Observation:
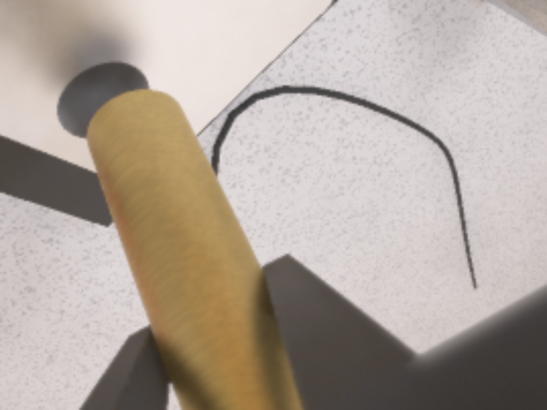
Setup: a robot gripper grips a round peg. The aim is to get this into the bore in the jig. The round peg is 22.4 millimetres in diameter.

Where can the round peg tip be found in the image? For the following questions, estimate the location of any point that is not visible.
[133, 124]
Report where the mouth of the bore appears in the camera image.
[103, 101]
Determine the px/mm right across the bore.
4.3
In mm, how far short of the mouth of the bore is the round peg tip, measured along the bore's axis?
11.4 mm
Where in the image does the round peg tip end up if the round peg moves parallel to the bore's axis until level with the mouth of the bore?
[117, 94]
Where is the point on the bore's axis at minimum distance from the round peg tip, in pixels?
[119, 132]
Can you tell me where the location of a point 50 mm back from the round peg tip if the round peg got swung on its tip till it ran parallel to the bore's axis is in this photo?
[230, 301]
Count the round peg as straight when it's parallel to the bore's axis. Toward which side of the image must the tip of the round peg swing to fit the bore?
Left
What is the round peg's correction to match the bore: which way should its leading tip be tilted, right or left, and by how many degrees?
Left, 4 degrees
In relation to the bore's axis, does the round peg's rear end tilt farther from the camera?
no
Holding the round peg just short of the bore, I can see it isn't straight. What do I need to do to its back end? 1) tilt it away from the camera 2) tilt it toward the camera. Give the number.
1
